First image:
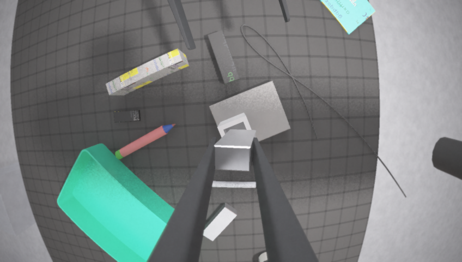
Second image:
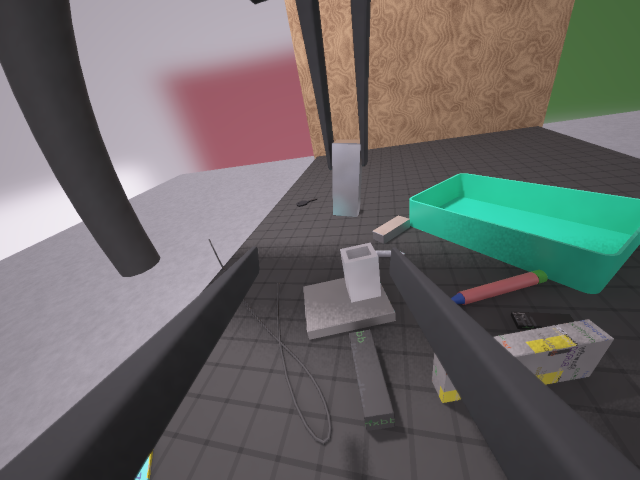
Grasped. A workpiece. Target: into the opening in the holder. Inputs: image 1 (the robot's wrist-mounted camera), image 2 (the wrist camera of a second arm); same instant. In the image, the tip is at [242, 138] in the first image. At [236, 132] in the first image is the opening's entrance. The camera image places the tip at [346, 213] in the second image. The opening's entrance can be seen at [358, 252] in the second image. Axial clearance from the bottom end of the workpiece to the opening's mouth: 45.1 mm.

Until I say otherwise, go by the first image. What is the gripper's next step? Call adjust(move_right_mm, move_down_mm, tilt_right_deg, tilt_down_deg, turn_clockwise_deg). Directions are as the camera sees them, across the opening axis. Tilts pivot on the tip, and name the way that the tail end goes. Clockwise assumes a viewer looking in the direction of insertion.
adjust(-5.5, 2.0, 8, -1, -23)
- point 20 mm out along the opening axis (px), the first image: [236, 135]
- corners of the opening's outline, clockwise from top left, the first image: [223, 129], [243, 121], [248, 135], [229, 143]
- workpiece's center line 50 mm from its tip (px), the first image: [234, 153]
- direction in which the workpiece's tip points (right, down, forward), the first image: [0.16, -0.16, 0.97]
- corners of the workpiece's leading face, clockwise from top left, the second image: [337, 208], [359, 210], [356, 217], [333, 215]
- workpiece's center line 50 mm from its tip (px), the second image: [347, 156]
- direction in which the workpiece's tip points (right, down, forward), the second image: [0.04, 0.85, 0.53]
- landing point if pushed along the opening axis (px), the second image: [352, 253]
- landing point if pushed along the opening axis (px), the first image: [241, 130]
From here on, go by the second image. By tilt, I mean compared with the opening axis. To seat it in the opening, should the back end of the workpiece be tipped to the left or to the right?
left
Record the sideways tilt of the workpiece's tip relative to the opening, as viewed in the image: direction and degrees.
Left, 8°
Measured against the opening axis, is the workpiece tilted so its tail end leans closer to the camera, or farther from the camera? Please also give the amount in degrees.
0°
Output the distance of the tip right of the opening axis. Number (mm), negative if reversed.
-5.8
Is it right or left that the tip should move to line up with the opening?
right
